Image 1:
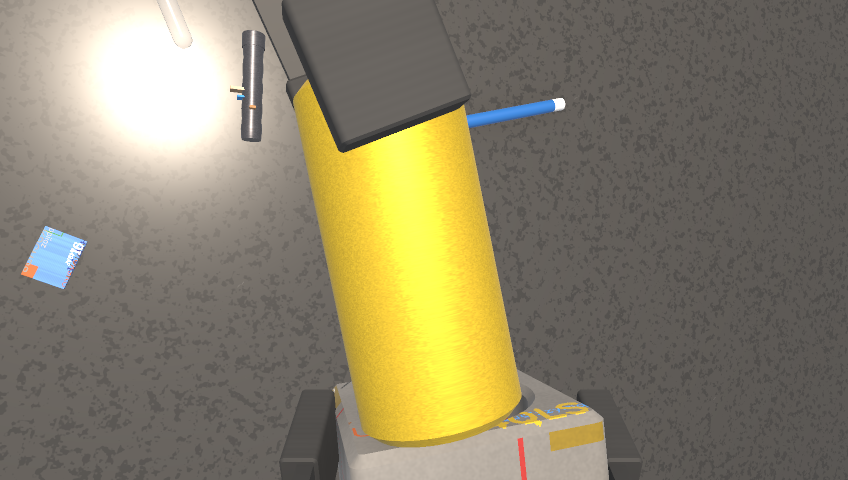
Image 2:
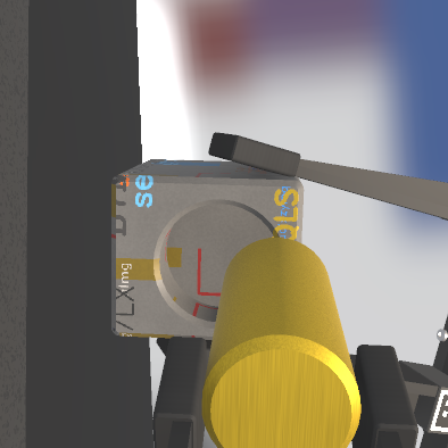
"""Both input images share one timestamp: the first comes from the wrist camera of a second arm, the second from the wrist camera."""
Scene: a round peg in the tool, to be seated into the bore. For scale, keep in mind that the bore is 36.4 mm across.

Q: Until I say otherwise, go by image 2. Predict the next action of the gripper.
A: Tilt the round peg's tail end 5.6 deg toward the viewer, pivoting on its leading end. Shift the round peg 17.0 mm to the left and 4.7 mm toward the viewer. Then slide it straight in.
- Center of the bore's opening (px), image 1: (445, 400)
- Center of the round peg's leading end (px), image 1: (443, 416)
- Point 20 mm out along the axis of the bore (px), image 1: (436, 312)
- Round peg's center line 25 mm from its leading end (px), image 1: (417, 289)
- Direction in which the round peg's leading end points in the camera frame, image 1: [0.20, 0.98, 0.04]
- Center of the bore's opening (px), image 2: (219, 265)
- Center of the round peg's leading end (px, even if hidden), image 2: (276, 285)
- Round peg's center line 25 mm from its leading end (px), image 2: (277, 322)
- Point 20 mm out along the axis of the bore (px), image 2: (215, 284)
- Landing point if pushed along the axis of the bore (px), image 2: (275, 283)
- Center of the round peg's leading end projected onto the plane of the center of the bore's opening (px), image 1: (444, 428)
